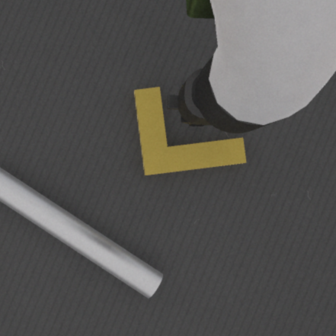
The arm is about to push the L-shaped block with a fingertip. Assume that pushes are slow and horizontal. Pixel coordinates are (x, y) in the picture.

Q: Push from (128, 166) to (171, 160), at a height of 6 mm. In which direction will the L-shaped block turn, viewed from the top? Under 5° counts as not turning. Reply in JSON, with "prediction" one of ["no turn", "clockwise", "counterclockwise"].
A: {"prediction": "counterclockwise"}
